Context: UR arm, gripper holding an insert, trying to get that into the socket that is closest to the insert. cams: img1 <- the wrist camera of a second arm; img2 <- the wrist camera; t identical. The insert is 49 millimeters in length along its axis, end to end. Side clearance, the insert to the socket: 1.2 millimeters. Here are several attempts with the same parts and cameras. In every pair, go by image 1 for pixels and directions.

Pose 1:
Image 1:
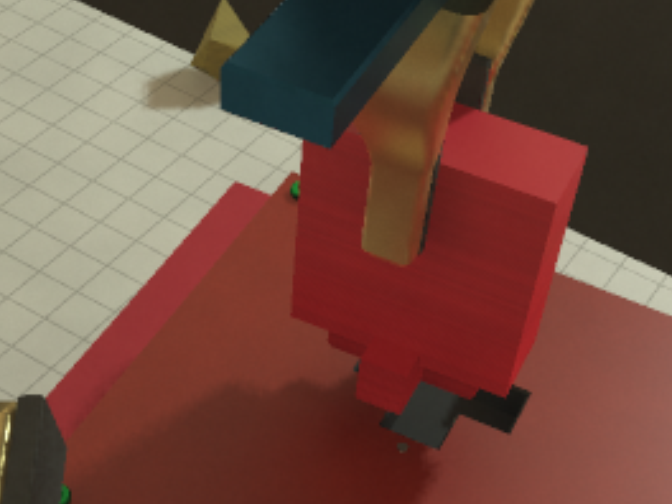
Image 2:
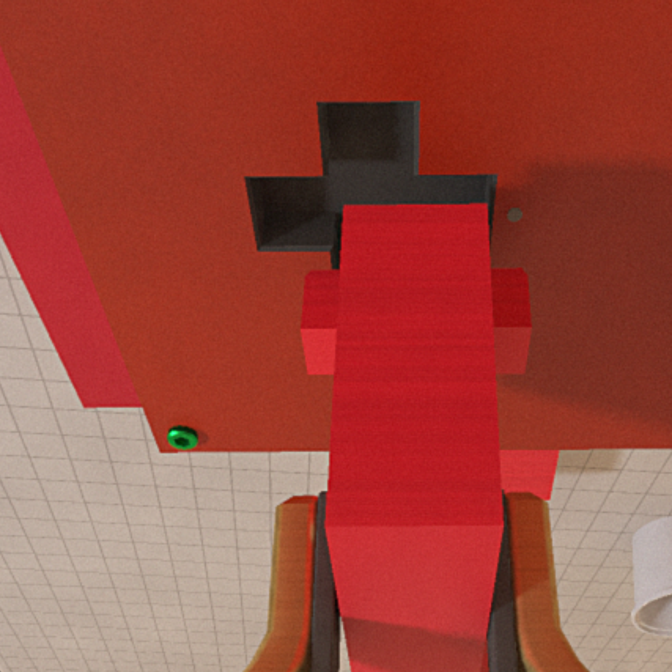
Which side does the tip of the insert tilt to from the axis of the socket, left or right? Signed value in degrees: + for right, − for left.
1

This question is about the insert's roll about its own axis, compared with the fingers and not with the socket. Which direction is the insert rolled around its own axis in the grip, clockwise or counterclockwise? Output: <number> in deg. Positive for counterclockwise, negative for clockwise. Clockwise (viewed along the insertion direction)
0

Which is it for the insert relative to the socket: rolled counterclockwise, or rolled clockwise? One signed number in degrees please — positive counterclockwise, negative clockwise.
1

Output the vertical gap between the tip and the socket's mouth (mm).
8.4 mm

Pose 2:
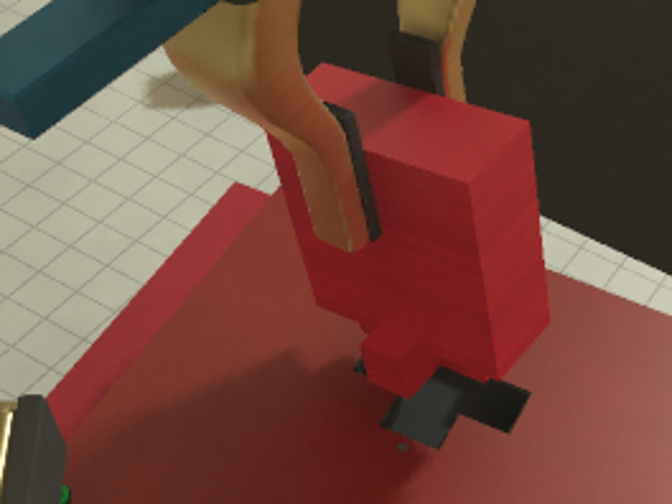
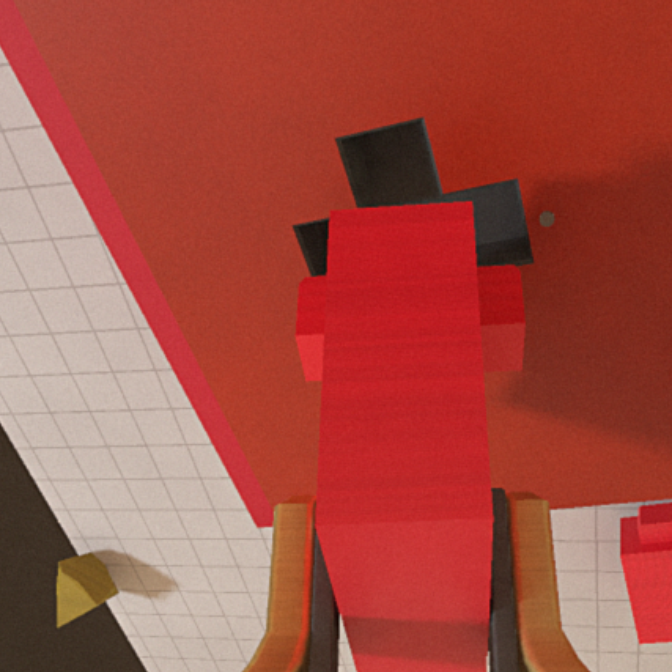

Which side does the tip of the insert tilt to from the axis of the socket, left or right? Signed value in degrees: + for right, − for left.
17

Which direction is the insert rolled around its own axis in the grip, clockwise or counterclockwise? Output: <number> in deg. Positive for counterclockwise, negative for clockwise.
3

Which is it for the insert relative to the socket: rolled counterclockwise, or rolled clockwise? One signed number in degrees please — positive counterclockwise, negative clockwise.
-13

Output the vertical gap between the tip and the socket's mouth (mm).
9.6 mm

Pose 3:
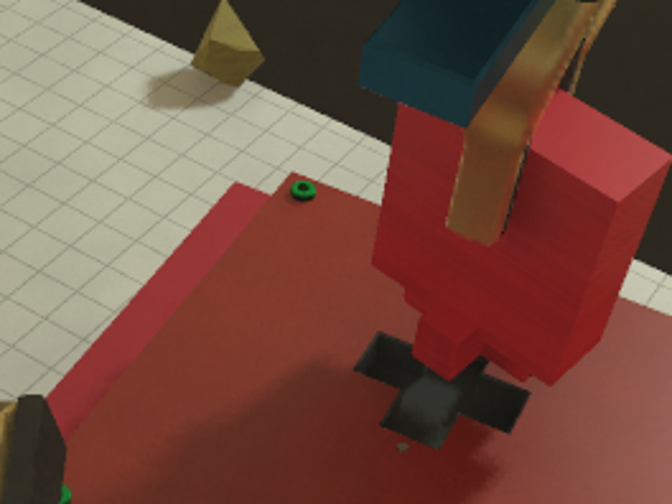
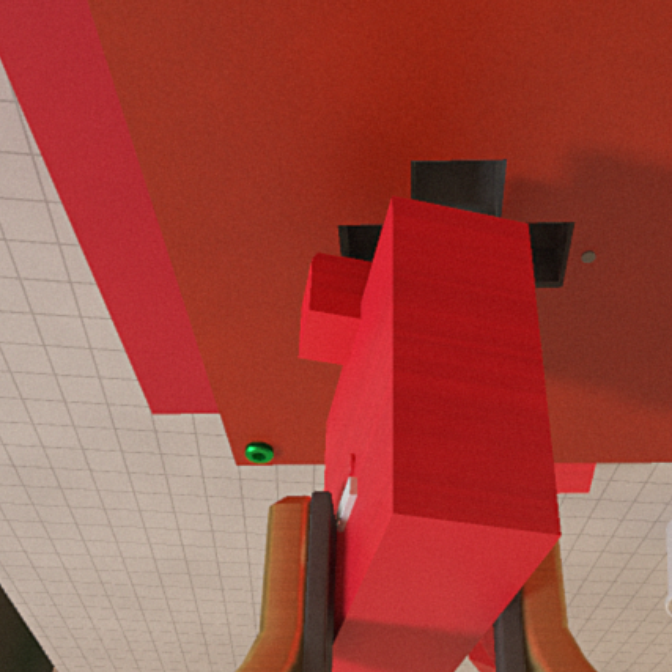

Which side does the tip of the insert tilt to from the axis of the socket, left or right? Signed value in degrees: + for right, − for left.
-2

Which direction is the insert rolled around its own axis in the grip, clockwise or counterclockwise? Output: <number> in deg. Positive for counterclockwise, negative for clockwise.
-15

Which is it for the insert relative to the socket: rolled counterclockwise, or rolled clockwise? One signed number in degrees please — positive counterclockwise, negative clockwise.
-15

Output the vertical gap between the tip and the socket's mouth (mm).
9.9 mm

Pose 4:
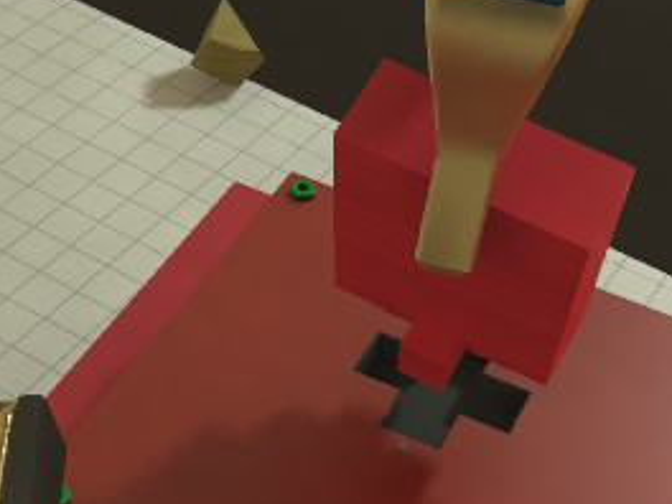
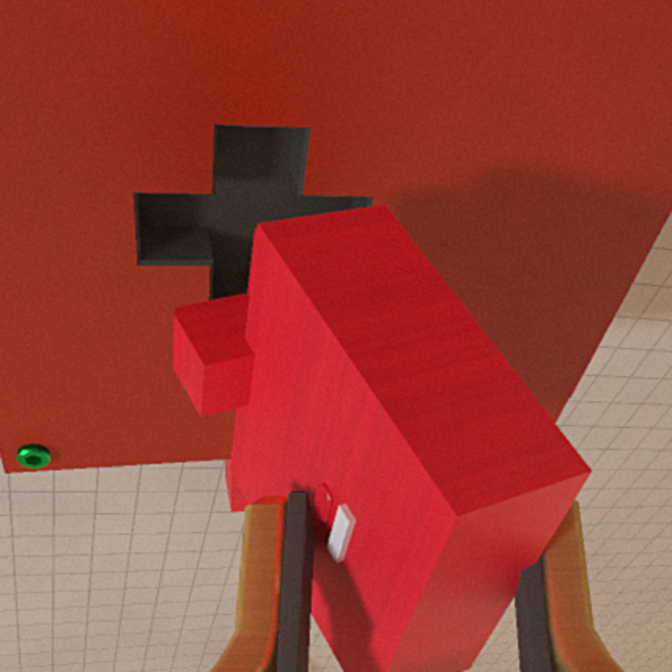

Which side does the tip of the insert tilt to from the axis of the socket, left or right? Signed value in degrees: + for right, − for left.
2

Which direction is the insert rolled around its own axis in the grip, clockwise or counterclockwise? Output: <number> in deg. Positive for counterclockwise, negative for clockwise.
-16

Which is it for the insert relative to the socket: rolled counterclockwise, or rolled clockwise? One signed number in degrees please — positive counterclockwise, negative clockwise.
-3

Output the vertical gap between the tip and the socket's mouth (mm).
15.9 mm
